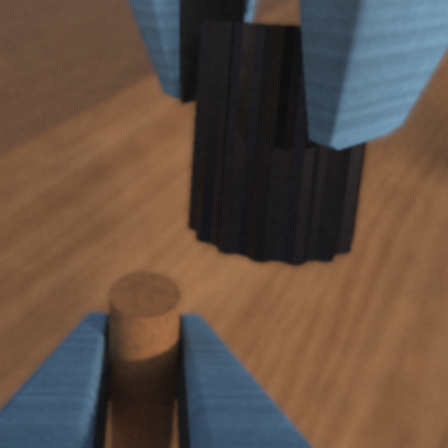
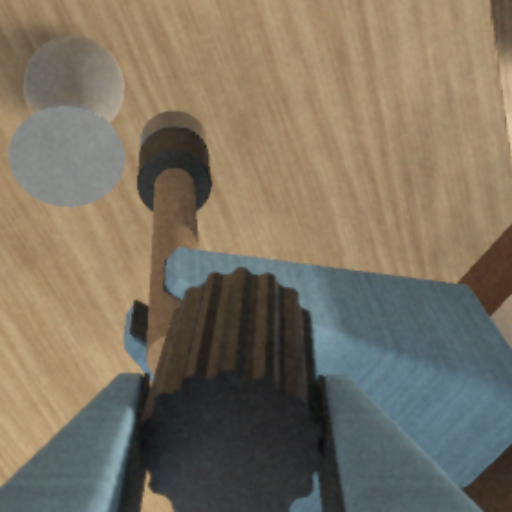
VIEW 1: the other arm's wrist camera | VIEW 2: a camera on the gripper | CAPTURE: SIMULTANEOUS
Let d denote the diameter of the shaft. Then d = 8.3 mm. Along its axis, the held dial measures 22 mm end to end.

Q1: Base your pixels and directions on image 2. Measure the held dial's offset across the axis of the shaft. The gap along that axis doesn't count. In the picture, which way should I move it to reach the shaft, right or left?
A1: left
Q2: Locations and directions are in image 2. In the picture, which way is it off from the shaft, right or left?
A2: right
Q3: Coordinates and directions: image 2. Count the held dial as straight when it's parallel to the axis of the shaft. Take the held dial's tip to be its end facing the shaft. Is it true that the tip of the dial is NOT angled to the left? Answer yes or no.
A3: yes
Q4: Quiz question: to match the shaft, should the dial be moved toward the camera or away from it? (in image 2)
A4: Away from it
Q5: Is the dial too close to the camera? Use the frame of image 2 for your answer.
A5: Yes.
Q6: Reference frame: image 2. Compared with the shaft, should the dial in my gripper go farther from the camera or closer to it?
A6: It should go farther from the camera.
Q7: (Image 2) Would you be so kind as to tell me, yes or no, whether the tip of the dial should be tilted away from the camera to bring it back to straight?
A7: No
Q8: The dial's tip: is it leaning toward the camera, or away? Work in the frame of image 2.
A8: away
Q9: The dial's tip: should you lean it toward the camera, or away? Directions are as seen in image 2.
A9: toward
